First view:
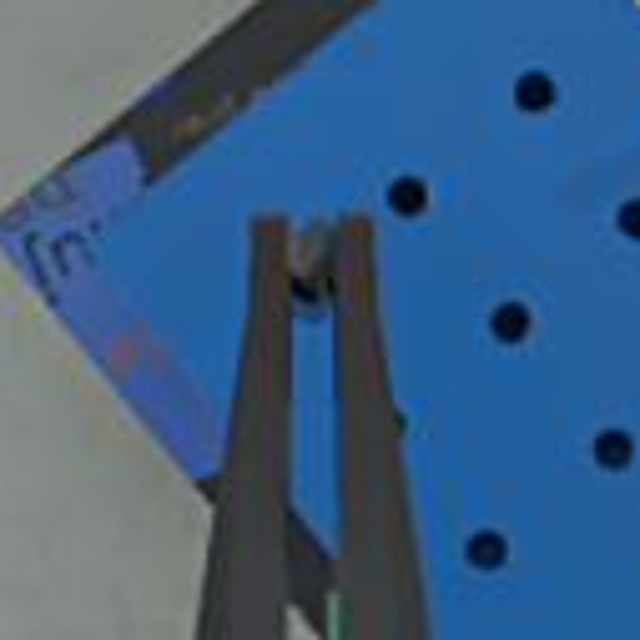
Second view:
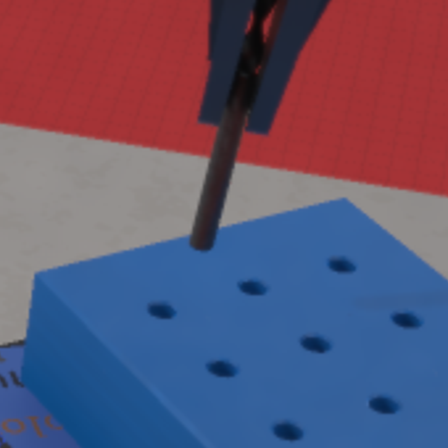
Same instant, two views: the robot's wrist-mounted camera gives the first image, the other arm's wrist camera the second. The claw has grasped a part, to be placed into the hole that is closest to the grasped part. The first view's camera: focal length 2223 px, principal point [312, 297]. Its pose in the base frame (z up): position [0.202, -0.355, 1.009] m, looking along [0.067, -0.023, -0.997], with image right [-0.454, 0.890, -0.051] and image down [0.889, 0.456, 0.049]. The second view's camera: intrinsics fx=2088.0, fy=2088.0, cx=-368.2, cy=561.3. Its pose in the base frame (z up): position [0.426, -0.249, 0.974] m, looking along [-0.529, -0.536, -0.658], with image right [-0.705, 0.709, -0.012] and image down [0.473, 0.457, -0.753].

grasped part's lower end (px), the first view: [312, 305]
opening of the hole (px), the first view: [281, 299]
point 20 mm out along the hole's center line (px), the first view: [264, 312]
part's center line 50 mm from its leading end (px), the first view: [312, 246]
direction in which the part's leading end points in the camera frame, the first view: [0.00, 0.07, 1.00]
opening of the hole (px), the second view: [162, 309]
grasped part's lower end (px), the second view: [200, 246]
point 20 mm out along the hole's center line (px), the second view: [187, 176]
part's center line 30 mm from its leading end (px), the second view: [258, 20]
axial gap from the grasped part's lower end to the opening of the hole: 10.2 mm
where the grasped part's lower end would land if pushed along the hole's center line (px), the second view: [187, 313]
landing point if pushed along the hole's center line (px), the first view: [318, 299]

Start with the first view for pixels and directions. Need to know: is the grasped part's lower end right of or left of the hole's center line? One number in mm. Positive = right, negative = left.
3.2

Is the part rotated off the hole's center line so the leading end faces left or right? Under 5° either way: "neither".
neither

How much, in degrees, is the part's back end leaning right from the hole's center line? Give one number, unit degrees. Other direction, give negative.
3

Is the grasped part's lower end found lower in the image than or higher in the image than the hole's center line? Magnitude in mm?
0.0 mm

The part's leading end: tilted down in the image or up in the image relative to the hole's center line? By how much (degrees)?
down, 7°

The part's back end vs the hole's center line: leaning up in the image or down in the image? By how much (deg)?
up, 7°
